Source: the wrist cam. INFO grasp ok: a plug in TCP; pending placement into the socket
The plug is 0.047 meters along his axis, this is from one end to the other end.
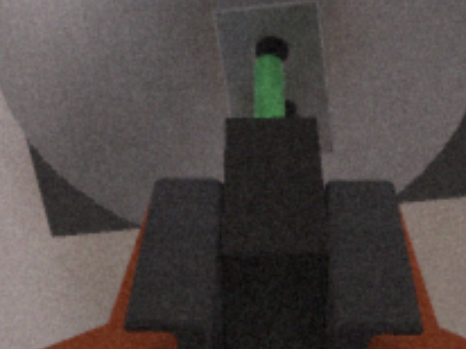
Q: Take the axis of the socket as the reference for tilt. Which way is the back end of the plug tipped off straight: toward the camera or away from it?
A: The back end is tipped away from the camera.
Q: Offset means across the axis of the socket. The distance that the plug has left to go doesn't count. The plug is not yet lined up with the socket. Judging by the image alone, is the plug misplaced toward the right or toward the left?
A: Toward the left
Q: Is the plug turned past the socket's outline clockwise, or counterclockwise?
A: clockwise
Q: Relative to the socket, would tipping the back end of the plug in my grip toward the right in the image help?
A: No
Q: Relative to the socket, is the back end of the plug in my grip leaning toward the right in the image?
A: Yes
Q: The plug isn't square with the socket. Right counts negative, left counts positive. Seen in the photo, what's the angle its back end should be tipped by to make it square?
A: 2°
